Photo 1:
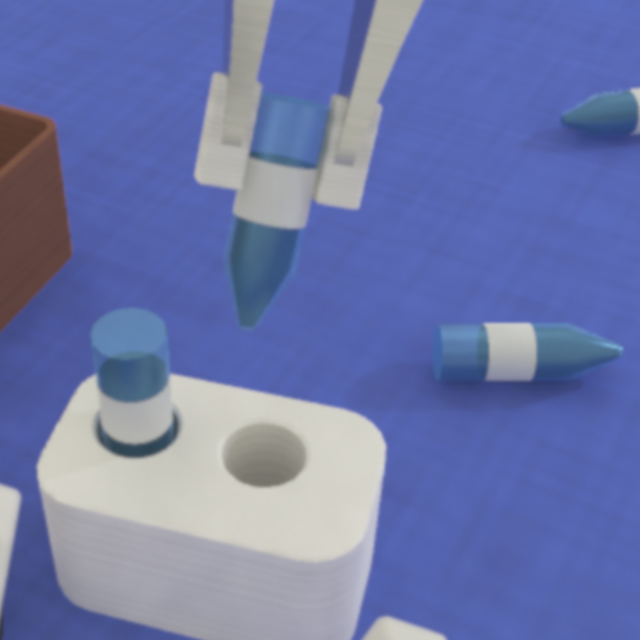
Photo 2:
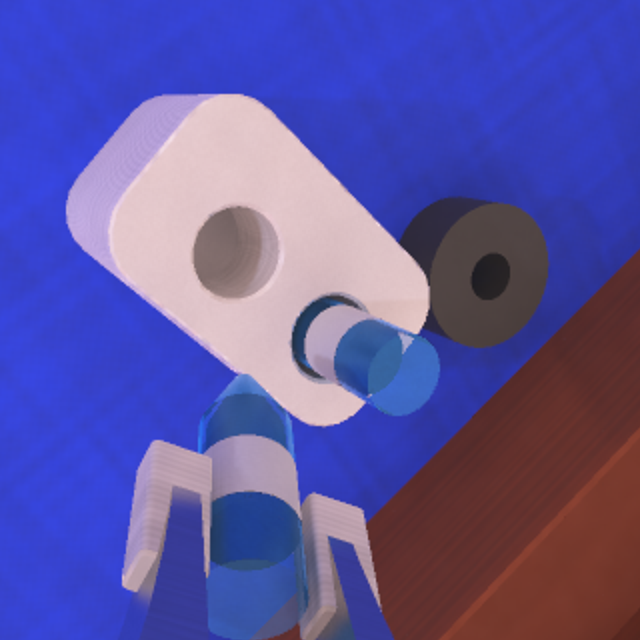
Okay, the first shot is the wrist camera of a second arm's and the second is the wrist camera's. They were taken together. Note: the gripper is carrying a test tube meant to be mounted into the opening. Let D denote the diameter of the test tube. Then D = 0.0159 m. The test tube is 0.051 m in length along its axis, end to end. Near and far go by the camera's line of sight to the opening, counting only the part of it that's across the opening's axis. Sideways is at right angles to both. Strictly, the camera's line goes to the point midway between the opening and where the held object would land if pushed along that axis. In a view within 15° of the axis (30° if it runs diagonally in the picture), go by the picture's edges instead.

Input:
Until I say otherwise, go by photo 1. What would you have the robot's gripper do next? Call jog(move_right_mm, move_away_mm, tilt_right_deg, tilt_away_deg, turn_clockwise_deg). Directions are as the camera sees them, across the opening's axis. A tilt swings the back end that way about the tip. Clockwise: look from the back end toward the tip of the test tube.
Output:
jog(4.2, -21.3, -11, -25, 0)
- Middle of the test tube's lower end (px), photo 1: (246, 328)
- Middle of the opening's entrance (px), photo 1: (264, 451)
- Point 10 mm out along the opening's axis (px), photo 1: (264, 420)
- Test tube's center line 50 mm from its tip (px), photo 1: (292, 103)
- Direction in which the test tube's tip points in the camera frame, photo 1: [-0.18, 0.93, 0.31]
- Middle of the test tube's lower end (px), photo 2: (244, 382)
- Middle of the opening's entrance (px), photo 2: (238, 254)
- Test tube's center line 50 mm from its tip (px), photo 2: (249, 597)
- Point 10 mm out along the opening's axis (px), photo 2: (258, 262)
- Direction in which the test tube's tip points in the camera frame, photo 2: [-0.03, -0.51, 0.86]
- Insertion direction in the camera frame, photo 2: [-0.41, -0.22, 0.89]
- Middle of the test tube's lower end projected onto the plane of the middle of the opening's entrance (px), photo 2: (211, 357)
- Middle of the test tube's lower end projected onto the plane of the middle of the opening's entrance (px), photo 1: (246, 382)

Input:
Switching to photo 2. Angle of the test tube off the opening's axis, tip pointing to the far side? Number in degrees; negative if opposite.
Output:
+9.4

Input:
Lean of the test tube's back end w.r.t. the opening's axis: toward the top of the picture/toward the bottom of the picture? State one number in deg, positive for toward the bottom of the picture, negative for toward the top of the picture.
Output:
+26.0

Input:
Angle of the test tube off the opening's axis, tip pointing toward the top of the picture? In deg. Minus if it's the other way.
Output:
+26.0
